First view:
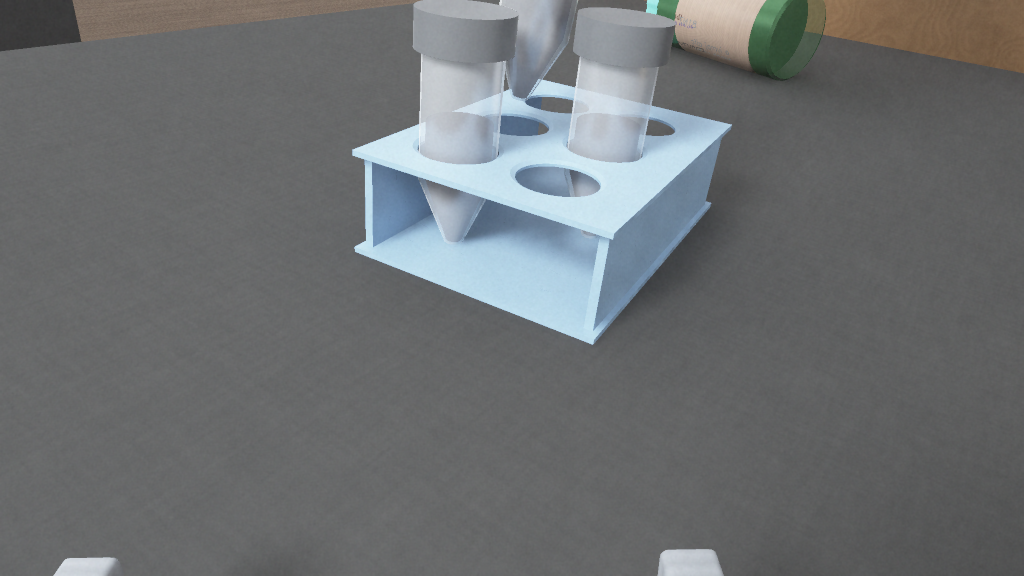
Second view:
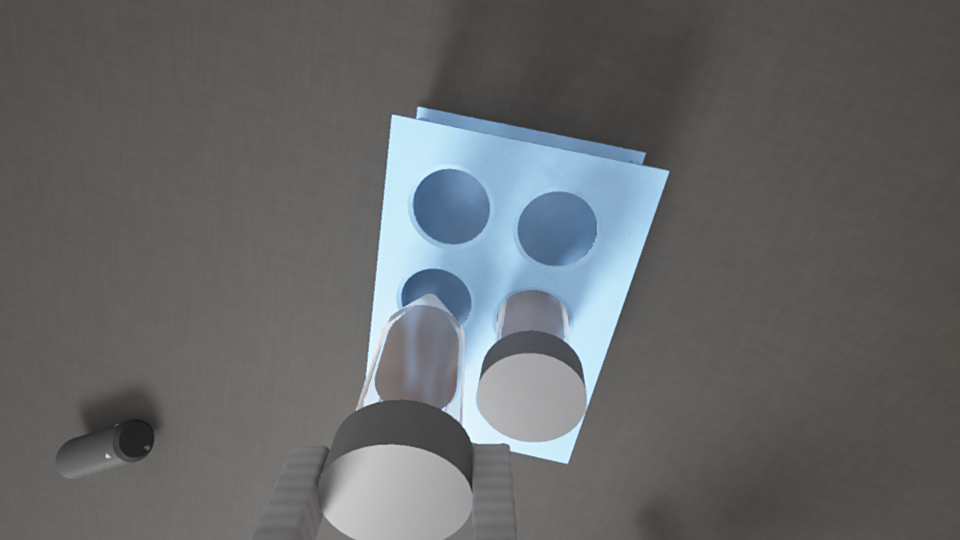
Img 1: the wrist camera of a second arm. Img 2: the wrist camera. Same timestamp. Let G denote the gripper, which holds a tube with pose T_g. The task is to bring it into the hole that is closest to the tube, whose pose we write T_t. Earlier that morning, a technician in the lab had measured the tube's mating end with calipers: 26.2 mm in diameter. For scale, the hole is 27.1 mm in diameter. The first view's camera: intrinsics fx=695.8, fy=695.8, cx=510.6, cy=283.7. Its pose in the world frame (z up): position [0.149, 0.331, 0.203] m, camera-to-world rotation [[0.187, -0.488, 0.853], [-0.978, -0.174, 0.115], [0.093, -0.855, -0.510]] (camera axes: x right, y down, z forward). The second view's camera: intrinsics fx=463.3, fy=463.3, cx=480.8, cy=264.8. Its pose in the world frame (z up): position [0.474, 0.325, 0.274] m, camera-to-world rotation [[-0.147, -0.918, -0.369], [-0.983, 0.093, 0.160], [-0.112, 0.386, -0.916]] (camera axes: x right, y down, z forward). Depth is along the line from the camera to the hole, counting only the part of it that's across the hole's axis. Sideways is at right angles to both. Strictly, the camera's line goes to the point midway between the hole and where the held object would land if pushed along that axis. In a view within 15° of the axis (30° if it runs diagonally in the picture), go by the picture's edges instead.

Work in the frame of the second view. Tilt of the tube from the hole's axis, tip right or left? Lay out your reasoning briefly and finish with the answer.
Tip at (430, 301)
50 mm back along its center line: (412, 402)
If it were straight, that would be at (388, 391)
The difference has a component of 26.6 px right
At about 3.9 px/mm, that's 26.6 / 3.9 = 6.8 mm
Its tail end leans asin(6.8 / 50) = 8° that way, so its tip points left
=> left

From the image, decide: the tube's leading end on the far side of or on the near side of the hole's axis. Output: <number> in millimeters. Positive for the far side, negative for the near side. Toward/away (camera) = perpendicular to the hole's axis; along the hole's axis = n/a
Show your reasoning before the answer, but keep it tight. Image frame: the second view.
The second view: tip at (430, 301), hole at (435, 302)
The first view: tip at (519, 97), hole at (513, 122)
Let g be the gap along the axis, d the offset away from the second view's camera, and s the offset to the right in the second view
s ≈ -1.9 mm
In the second view it looks 0.5 mm out along the axis: 0.5 g + 0.87 d + 0.01 s = 0.5
In the first view it looks 9.2 mm out along the axis: 0.95 g - 0.23 d - 0.2 s = 9.2
Solving: g = 8.3 mm, d = -4.2 mm
=> -4.2

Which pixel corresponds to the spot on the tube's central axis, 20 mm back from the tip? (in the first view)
(530, 43)

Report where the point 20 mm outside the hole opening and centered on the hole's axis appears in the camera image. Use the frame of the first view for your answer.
(518, 67)

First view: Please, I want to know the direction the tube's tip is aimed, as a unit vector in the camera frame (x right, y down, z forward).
[-0.18, 0.79, 0.59]

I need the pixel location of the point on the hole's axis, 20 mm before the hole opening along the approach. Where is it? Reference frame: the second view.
(423, 330)

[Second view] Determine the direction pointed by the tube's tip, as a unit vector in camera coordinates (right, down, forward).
[-0.01, -0.45, 0.90]

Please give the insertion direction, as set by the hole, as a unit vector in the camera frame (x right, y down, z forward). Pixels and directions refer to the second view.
[0.11, -0.39, 0.92]

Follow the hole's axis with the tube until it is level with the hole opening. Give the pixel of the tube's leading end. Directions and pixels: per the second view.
(434, 291)

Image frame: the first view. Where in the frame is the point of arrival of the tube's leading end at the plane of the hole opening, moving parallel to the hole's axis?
(517, 118)

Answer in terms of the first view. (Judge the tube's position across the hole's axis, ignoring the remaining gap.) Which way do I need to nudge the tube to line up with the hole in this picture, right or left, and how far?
Left, 1.3 mm
